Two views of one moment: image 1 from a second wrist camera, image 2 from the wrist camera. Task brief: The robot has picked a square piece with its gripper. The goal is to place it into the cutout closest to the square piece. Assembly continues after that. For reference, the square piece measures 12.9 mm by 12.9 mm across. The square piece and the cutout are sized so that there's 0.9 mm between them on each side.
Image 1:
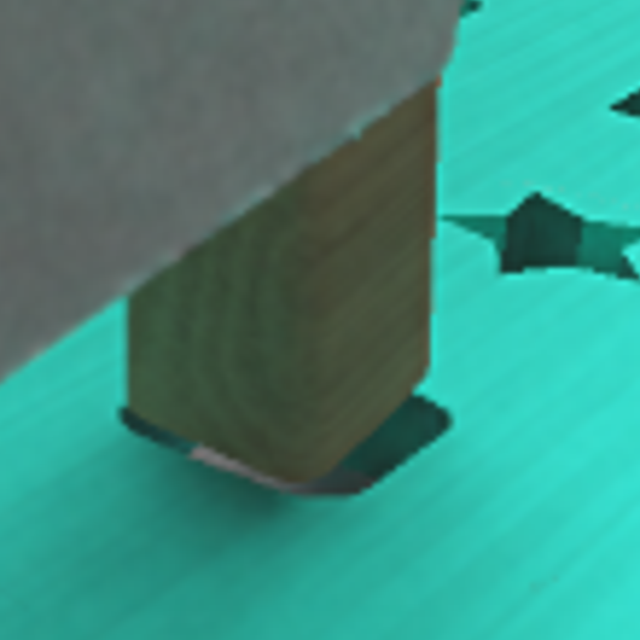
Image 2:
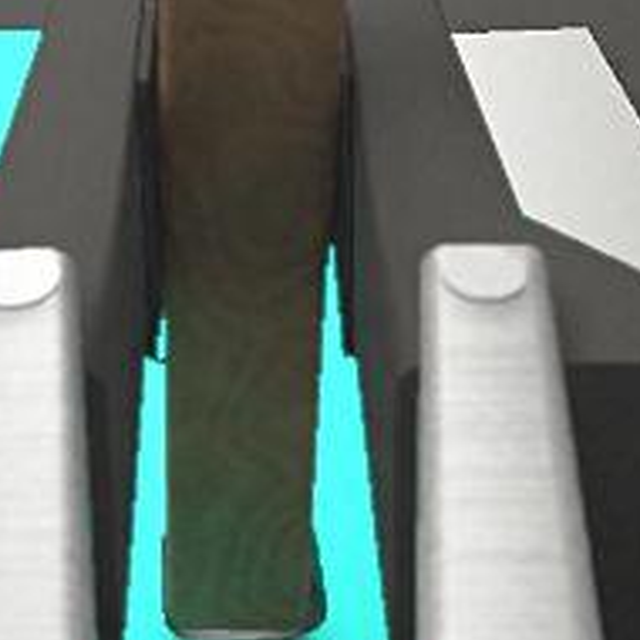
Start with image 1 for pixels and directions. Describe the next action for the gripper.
Swing the square piece's rear end 5.8° right and 13.2° to the far side, pivoting on its tip. Turn it 3.8° counterclockwise, as seen from its rear end. Shift the square piece 0.7 mm right. Then push it straight in.
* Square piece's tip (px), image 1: (279, 380)
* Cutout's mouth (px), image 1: (288, 413)
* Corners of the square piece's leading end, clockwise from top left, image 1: (107, 402), (254, 278), (445, 359), (306, 494)
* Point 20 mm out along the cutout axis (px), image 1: (340, 51)
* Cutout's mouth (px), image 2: (242, 573)
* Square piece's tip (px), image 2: (236, 562)
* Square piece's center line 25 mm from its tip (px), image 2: (240, 384)
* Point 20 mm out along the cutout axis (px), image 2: (238, 391)
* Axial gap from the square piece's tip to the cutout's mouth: 1.9 mm
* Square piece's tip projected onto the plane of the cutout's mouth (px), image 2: (236, 578)
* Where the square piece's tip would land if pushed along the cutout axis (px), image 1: (274, 414)
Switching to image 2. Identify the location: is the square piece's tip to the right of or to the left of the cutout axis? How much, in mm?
0.5 mm left
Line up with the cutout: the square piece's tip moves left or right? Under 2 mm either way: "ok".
ok
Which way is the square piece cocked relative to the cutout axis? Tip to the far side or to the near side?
Far side
